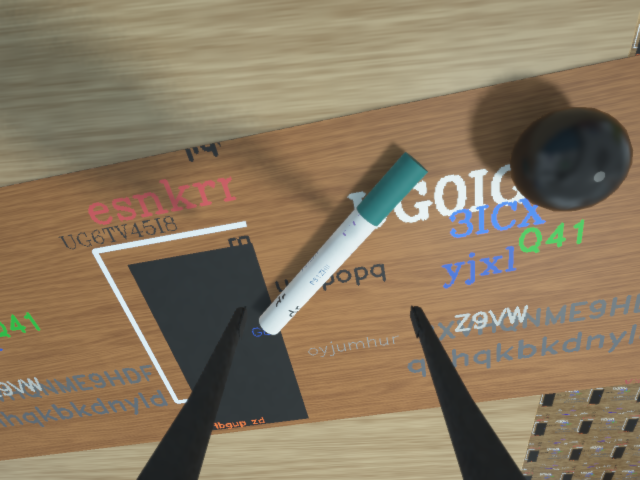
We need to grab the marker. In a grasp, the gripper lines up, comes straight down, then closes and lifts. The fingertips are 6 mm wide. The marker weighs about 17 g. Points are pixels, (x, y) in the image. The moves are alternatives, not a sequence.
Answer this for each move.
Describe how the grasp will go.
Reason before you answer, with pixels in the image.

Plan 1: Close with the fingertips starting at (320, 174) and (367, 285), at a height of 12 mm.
Way in: clear.
The fingers overlap it by 4 mm from their tips.
They meet a corner or a slope.
That's too steep for friction to hold.
Answer: It slips out of the fingers as they lift.

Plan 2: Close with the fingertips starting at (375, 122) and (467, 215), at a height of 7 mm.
Way in: clear.
The fingers overlap it by 9 mm from their tips.
Width at the pads: 15 mm
Once gripped, the pads press on it head-on.
Weight: about 17 g
Center of mass: (334, 252), 69 mm horizontally from the middle of where it's gripped
The pads can hold that.
Answer: It's held firmly, and lifts cleanly.

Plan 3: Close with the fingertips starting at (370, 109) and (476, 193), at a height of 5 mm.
Way in: clear.
Between the pads: nothing. They close 3 mm to the side of it.
Answer: The fingers miss it, and close on air.

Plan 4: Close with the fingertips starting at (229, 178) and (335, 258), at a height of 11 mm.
Way in: a finger hits the marker at (333, 266).
Answer: A finger hits the marker on the way in.
